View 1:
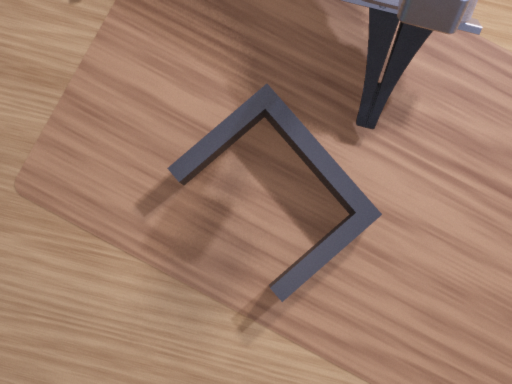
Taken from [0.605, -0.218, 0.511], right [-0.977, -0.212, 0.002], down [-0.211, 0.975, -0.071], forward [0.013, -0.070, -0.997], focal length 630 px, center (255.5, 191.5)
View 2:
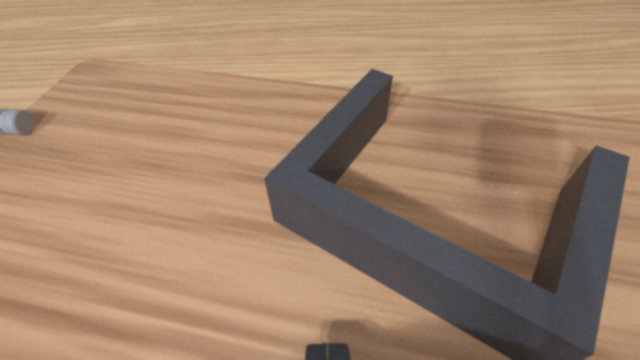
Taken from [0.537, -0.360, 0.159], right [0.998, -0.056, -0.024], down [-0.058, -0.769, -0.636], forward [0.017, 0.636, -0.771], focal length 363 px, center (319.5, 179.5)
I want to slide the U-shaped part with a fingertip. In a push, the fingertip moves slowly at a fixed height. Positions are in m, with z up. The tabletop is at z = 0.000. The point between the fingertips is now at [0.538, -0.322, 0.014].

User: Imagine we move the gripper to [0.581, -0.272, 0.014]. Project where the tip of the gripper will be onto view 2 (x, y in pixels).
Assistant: [411, 228]

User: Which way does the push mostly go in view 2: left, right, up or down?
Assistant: up

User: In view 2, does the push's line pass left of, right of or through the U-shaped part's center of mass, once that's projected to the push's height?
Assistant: Through it

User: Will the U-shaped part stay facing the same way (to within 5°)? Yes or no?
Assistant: Yes

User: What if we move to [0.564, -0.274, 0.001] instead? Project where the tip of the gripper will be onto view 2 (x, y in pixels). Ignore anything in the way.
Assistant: [372, 247]

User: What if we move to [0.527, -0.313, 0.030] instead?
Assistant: [292, 310]

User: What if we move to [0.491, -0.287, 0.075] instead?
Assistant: [163, 179]

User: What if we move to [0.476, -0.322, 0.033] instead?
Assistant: [139, 345]

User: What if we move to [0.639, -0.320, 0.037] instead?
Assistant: [628, 302]
